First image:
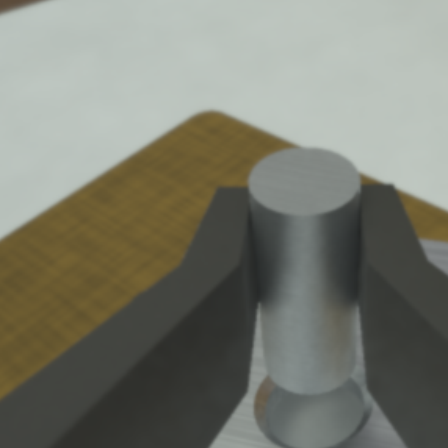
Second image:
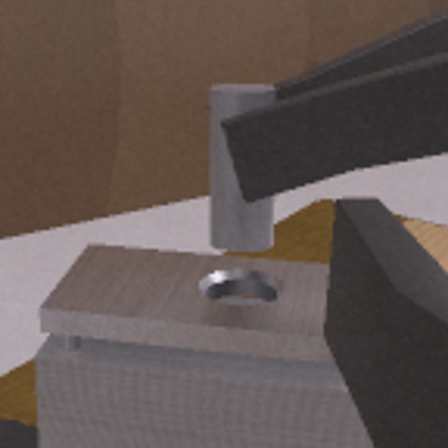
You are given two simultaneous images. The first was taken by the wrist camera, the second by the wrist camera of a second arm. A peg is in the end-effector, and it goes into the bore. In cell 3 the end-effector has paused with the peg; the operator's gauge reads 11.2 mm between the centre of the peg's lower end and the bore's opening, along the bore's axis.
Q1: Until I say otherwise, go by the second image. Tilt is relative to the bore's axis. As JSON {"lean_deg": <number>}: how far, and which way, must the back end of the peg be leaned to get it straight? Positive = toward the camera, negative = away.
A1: {"lean_deg": 6.0}
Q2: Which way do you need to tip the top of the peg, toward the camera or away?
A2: toward
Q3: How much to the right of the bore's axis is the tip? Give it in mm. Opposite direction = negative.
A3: 0
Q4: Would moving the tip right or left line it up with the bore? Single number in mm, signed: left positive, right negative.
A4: 0
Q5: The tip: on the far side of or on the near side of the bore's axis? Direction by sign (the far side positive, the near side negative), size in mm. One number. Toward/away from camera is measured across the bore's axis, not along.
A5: 1
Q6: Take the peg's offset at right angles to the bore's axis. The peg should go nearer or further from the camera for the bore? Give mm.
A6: Nearer, 1 mm.
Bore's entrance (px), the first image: (313, 400)
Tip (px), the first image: (310, 357)
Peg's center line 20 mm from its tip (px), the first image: (307, 270)
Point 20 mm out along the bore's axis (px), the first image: (297, 323)
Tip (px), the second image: (241, 243)
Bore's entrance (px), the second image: (242, 286)
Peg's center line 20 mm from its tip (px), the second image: (242, 161)
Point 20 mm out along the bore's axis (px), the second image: (244, 209)
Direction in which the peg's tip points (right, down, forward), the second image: [0.03, 0.97, 0.25]
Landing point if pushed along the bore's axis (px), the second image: (240, 285)
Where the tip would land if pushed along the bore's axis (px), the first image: (318, 398)
